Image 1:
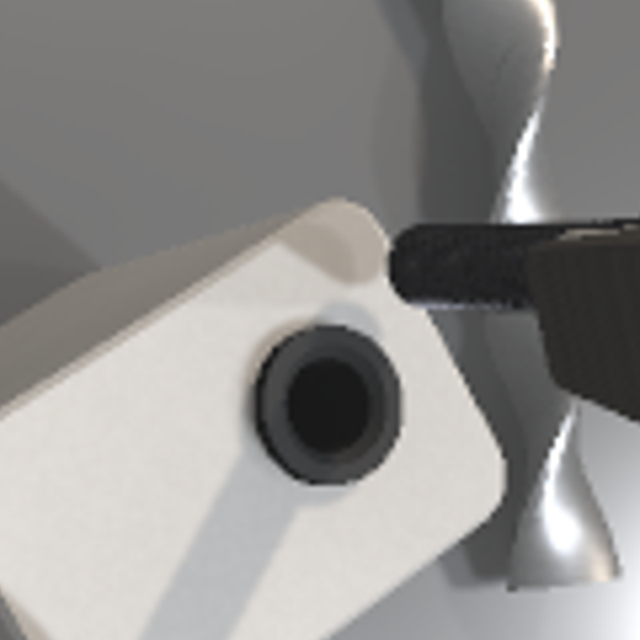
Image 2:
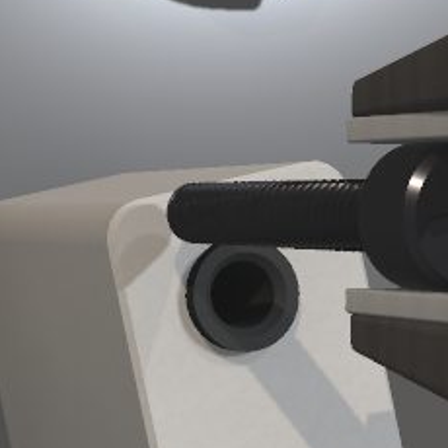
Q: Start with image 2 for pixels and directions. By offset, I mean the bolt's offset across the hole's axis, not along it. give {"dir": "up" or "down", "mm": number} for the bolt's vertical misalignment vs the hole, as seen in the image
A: {"dir": "up", "mm": 8}
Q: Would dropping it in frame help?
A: Yes
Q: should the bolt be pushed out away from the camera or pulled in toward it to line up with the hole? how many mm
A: pushed out away from the camera, 8 mm
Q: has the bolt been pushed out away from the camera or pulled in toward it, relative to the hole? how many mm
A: pulled in toward the camera, 8 mm
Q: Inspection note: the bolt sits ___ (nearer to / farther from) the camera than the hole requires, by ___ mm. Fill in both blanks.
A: Nearer to, 8 mm
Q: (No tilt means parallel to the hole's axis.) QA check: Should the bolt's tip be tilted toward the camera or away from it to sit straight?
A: The tip should be tilted 7.5° away from the camera.
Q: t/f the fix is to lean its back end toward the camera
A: true
